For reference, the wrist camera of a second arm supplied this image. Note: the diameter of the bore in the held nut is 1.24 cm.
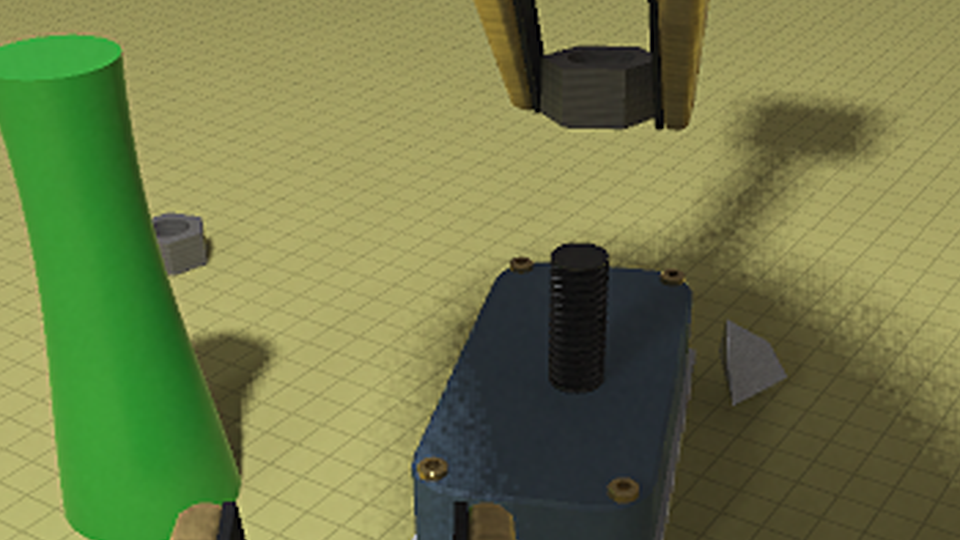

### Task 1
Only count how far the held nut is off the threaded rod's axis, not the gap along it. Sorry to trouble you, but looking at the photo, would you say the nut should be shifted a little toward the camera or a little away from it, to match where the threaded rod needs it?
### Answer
toward

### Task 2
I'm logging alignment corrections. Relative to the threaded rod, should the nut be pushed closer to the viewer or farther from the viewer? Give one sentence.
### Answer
It should be pushed closer to the viewer.

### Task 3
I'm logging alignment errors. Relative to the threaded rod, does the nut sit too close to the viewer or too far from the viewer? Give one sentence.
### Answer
It sits too far from the viewer.

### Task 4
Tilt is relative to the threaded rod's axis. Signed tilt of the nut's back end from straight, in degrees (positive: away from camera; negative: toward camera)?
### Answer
+6°

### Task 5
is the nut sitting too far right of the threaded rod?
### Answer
yes

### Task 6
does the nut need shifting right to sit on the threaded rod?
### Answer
no
